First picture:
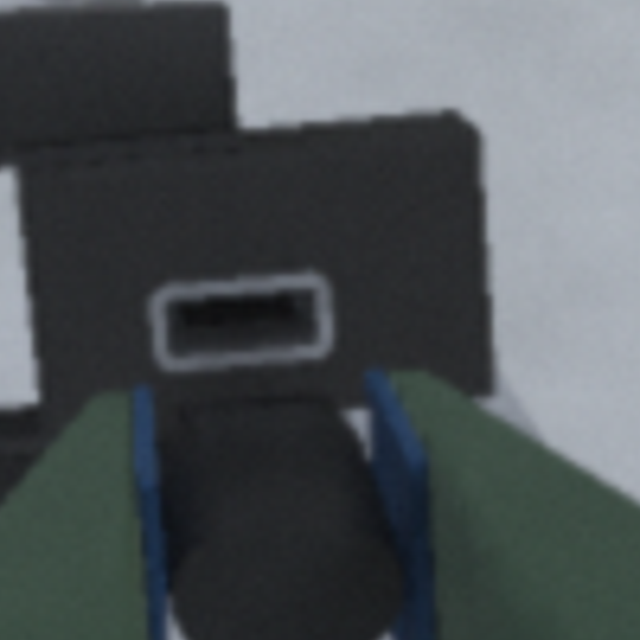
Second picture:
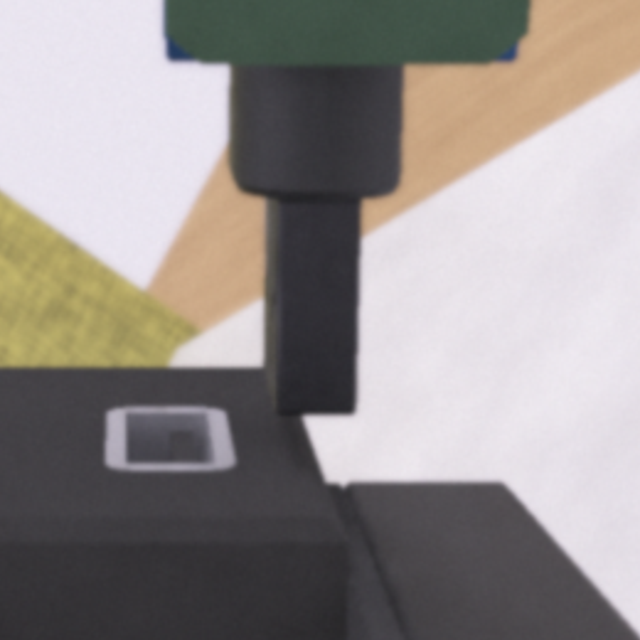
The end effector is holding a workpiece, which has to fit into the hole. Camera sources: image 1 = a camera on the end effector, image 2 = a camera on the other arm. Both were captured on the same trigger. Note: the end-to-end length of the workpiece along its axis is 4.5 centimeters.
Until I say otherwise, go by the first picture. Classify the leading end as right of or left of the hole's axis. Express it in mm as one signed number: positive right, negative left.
1.0
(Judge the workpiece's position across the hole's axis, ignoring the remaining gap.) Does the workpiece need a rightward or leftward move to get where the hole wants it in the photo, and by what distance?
Leftward, 1.0 mm
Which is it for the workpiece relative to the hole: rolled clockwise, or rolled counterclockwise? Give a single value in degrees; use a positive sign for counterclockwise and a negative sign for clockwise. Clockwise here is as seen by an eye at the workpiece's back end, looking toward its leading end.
0
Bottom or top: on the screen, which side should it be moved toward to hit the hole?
top
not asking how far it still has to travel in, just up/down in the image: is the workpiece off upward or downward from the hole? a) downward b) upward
a
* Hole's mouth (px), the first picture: [242, 322]
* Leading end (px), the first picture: [255, 424]
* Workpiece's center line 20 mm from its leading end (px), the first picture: [267, 490]
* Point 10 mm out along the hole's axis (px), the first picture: [249, 348]
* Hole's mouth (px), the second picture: [168, 437]
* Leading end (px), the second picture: [307, 391]
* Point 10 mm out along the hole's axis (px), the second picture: [169, 265]
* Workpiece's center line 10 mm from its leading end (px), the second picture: [311, 217]
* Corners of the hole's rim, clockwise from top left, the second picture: [125, 412], [207, 412], [216, 465], [125, 465]
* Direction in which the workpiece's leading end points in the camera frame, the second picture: [0.00, 0.98, 0.21]
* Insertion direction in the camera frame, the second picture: [0.00, 0.98, 0.20]
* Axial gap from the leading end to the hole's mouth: 2.7 mm
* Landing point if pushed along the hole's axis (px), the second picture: [306, 436]
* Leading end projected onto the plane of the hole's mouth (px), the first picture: [253, 416]
